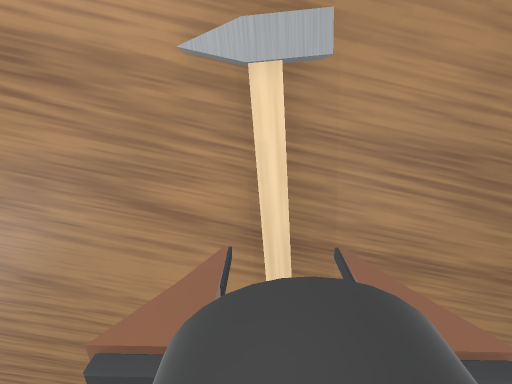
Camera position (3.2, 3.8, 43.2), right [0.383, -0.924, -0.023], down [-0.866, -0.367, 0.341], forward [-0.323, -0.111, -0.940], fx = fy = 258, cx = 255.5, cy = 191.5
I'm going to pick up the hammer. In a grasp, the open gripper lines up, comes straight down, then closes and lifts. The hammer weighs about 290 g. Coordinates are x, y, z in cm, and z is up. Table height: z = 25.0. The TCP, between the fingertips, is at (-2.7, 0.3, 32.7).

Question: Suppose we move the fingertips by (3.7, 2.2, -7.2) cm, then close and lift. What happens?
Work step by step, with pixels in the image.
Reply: Open fingertips: (232, 138) and (303, 138)
Their height above the table: 0.5 cm
Way in: clear.
The fingers overlap it by 1.2 cm from their tips.
Width at the pads: 1.9 cm
Once gripped, the pads press on it head-on.
Weight: about 290 g
Center of mass: (269, 63), 4.5 cm horizontally from the middle of where it's gripped
The pads can hold that.
Answer: It's held firmly, and lifts cleanly.
